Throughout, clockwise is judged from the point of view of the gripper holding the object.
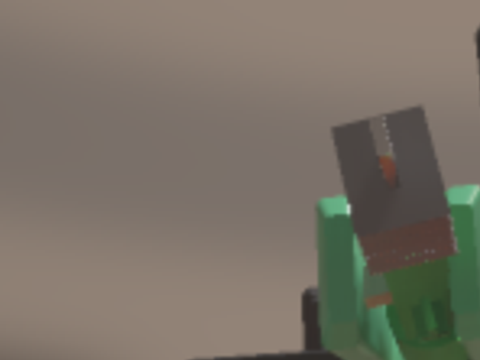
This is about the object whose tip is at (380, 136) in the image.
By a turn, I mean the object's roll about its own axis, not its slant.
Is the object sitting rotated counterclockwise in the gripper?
no
